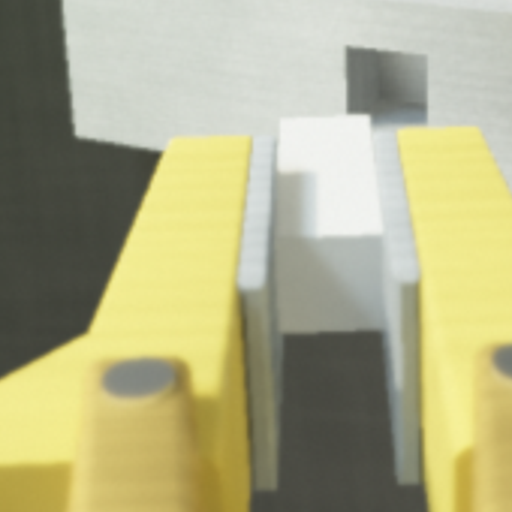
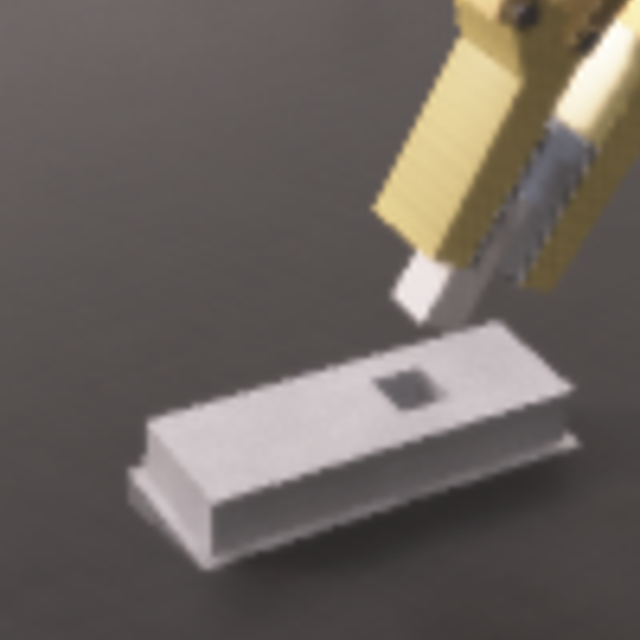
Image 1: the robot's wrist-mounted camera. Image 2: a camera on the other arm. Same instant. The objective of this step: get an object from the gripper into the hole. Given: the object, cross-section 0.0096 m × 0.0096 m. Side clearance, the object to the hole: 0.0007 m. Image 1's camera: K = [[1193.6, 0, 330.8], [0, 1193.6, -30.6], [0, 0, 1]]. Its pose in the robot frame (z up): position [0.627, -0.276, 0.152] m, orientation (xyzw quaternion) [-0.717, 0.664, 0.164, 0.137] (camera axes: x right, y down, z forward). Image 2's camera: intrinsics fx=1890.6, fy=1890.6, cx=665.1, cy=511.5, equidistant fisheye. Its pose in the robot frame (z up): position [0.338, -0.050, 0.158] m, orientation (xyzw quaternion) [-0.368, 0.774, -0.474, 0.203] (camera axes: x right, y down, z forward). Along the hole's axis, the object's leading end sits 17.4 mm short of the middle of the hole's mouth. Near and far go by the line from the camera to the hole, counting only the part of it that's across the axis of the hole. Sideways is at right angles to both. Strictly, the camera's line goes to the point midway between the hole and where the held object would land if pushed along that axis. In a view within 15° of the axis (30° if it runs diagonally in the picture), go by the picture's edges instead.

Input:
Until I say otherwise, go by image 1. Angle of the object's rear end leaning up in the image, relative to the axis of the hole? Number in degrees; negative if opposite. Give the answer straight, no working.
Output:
-18
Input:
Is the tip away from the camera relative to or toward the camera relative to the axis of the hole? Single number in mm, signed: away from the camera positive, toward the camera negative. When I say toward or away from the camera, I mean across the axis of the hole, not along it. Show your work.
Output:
Image 1: tip at [325, 157], hole at [386, 91]
Image 2: tip at [425, 314], hole at [411, 389]
Let g be the gap along the axis, d the offset away from image 1's camera, and s the offset downward in image 1
s ≈ 1.0 mm
In image 1 it looks 9.8 mm out along the axis: 0.51 g + 0.86 d - 0.01 s = 9.8
In image 2 it looks 13.5 mm out along the axis: 0.82 g - 0.57 d - 0.08 s = 13.5
Solving: g = 17.3 mm, d = 1.1 mm
=> +1.1
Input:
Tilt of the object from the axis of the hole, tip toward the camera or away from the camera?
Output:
Away
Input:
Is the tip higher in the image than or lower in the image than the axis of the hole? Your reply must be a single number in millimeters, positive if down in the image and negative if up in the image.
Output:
+1.0
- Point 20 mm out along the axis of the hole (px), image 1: [316, 154]
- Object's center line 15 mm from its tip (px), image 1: [328, 220]
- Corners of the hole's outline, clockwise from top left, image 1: [344, 45], [427, 54], [428, 139], [347, 127]
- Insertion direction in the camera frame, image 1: [0.42, -0.25, 0.87]
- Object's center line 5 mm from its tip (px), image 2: [438, 290]
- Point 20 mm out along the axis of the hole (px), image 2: [423, 297]
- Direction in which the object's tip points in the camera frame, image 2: [-0.50, 0.81, 0.29]
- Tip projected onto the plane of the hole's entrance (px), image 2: [415, 393]
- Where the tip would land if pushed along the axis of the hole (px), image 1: [385, 102]
